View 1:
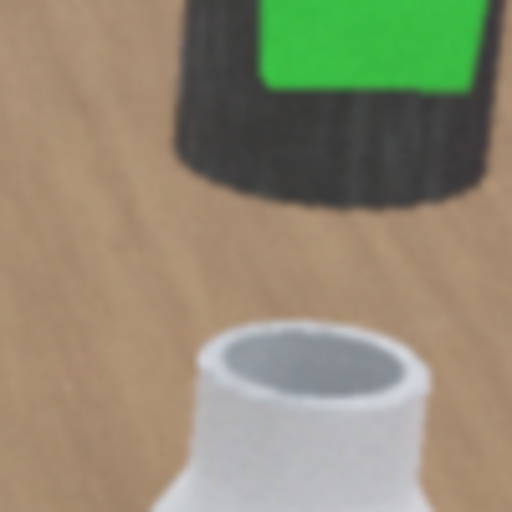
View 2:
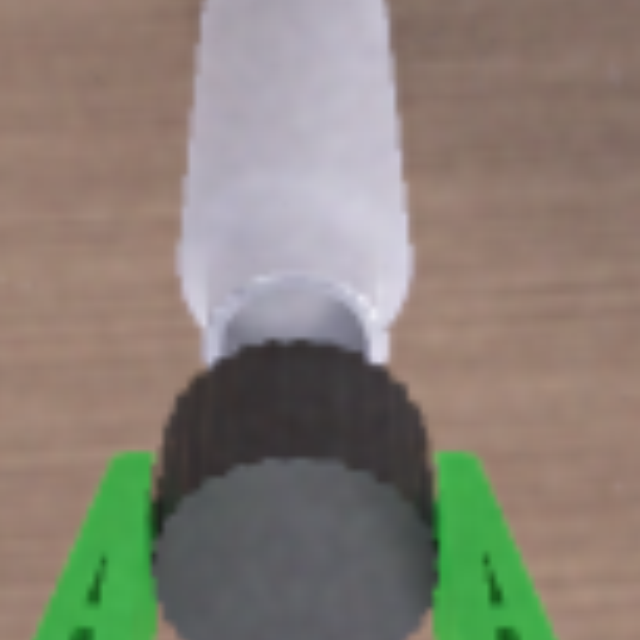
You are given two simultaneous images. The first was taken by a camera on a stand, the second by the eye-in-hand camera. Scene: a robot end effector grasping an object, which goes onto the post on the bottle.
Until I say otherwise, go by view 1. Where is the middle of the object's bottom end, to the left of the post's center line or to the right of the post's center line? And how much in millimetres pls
0.4 mm left
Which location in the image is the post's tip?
[314, 363]
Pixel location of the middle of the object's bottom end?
[328, 157]
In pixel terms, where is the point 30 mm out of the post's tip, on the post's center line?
[343, 54]
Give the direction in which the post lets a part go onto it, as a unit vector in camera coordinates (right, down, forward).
[-0.01, 0.92, 0.38]
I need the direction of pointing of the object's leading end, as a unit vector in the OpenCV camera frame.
[-0.01, 0.92, 0.38]
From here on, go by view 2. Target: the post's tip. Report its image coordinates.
[294, 351]
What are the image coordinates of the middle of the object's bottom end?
[295, 450]
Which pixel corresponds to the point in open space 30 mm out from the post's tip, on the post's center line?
[295, 510]
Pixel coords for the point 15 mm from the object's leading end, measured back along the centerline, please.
[295, 538]
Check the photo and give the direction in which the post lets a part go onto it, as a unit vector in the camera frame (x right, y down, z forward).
[0.00, -0.53, 0.85]
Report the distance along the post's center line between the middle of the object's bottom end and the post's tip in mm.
20.1 mm
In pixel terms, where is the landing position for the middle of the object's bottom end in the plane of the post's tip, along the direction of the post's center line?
[295, 348]
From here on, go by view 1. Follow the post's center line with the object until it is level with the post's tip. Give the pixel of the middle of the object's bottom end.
[309, 362]
